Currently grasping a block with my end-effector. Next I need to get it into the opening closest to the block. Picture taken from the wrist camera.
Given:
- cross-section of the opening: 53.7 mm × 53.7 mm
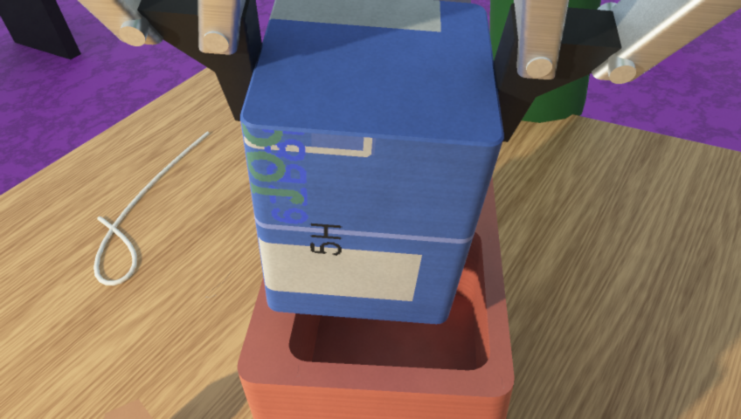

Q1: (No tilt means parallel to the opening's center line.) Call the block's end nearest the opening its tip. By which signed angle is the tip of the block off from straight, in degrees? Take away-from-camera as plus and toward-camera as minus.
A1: +8°

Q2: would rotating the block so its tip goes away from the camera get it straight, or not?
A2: no

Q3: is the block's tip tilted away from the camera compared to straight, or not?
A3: yes

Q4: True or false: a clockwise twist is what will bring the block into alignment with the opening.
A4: True

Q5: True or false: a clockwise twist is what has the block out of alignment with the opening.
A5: False

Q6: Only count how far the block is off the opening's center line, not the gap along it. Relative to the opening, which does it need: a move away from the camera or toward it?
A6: toward

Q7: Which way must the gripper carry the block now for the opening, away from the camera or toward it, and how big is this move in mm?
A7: Toward the camera, 6.1 mm.

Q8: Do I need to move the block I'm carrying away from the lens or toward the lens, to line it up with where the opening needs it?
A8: I need to move it toward the lens.

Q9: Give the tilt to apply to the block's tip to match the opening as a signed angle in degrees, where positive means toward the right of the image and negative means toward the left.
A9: +5°

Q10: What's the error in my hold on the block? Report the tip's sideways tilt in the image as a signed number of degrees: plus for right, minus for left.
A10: -5°

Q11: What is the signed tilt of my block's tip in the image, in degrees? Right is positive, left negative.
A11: -5°

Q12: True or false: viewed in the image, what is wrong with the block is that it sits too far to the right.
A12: False

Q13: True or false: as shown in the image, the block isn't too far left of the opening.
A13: False
